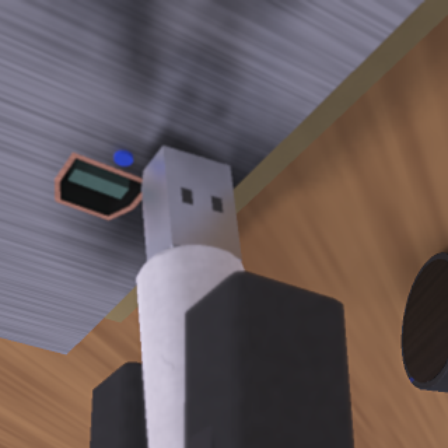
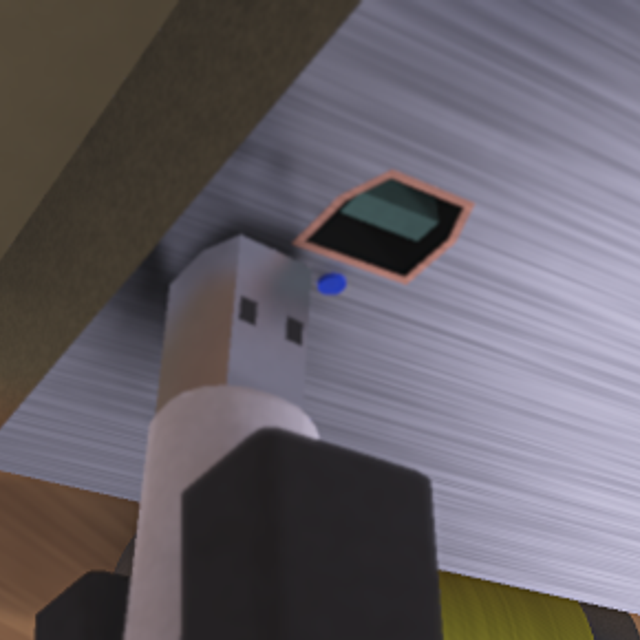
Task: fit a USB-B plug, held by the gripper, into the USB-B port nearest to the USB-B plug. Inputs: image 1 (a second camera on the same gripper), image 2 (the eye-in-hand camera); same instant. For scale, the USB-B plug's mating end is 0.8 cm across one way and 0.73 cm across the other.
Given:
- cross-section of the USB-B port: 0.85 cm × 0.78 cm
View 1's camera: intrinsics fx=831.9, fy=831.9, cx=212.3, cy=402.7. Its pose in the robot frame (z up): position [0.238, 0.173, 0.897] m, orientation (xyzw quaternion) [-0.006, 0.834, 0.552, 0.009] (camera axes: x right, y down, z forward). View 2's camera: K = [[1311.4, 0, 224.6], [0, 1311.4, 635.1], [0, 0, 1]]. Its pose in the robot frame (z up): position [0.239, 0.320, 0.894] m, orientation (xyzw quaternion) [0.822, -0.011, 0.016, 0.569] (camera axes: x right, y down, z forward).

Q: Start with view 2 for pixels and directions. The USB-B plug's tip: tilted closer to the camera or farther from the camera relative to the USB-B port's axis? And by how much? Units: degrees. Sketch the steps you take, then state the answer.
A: Tip at [247, 277]
10 mm back along its center line: [236, 403]
If it were straight, that would be at [254, 405]
The difference has a component of 3.3 px closer to the camera
At about 7.98 px/mm, that's 3.3 / 7.98 = 0.4 mm
Its tail end leans asin(0.4 / 10) = 2° that way, so its tip points farther from the camera
Answer: 2° farther

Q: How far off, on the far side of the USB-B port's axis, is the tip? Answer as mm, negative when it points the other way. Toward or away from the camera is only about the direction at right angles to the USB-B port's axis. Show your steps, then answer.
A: View 2: tip at [247, 277], USB-B port at [390, 226]
View 1: tip at [180, 174], USB-B port at [98, 190]
Let g be the gap along the axis, d the offset away from view 2's camera, and s the offset to the right in view 2
s ≈ -9.7 mm
In view 2 it looks 1.9 mm out along the axis: 0.8 g + 0.6 d + 0.04 s = 1.9
In view 1 it looks -2.7 mm out along the axis: 0.8 g - 0.57 d + 0.17 s = -2.7
Solving: g = 0.7 mm, d = 2.9 mm
Answer: +2.9

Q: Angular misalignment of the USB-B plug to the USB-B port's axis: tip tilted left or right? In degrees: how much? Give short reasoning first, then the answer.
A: Tip at [247, 277]
10 mm back along its center line: [236, 403]
If it were straight, that would be at [254, 405]
The difference has a component of 17.5 px left
At about 15.33 px/mm, that's 17.5 / 15.33 = 1.1 mm
Its tail end leans asin(1.1 / 10) = 6° that way, so its tip points right
Answer: 6° right
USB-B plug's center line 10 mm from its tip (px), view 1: [188, 255]
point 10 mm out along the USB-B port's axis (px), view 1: [91, 267]
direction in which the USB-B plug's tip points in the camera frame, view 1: [-0.10, -0.93, 0.36]
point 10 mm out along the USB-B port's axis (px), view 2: [403, 358]
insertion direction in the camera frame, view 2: [-0.04, -0.94, 0.35]
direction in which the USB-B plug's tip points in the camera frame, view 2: [0.08, -0.92, 0.38]
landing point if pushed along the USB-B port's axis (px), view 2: [247, 268]
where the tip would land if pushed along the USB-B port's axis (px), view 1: [180, 168]

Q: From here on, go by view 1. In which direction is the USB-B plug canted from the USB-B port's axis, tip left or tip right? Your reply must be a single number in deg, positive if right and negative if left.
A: -7

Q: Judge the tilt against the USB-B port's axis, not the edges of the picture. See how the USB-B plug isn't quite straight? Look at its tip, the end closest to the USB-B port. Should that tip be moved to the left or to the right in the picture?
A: Right
